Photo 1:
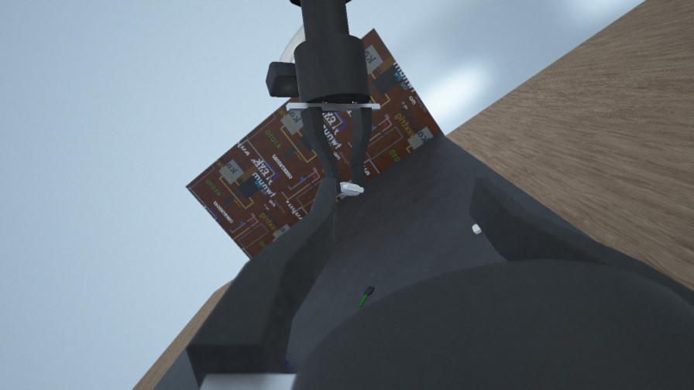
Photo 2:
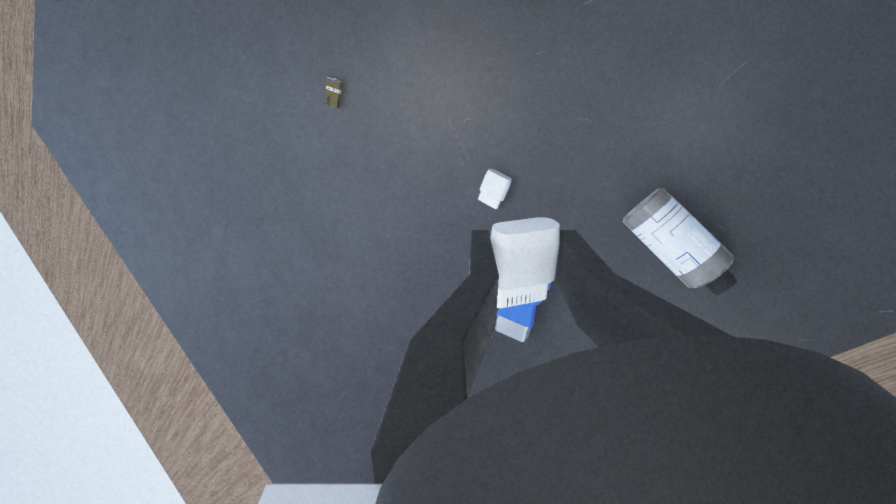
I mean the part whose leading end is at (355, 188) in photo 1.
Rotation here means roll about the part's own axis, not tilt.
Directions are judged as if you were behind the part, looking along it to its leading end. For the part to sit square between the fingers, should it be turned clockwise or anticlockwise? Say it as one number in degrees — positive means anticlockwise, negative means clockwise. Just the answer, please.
-16.9

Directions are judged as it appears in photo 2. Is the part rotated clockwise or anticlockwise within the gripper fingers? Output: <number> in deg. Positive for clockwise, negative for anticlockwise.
-16.9

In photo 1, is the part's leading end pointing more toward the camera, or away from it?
Toward

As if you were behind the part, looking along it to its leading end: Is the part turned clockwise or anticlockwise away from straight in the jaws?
Anticlockwise
